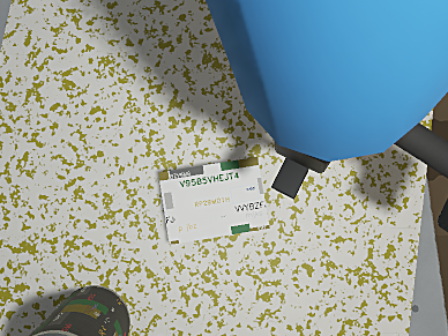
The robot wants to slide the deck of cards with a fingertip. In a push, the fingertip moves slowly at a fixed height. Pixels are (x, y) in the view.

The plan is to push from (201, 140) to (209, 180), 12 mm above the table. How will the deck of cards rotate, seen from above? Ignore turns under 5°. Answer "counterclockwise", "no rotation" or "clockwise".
no rotation
